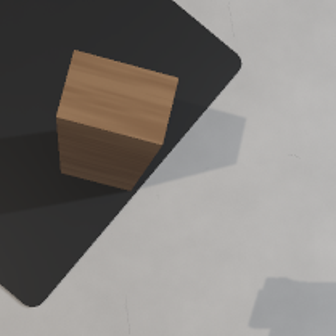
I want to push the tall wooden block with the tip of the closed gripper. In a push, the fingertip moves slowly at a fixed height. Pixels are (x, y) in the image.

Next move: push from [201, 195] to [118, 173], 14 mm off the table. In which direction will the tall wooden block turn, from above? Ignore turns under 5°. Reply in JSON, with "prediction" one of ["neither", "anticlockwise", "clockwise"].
{"prediction": "clockwise"}
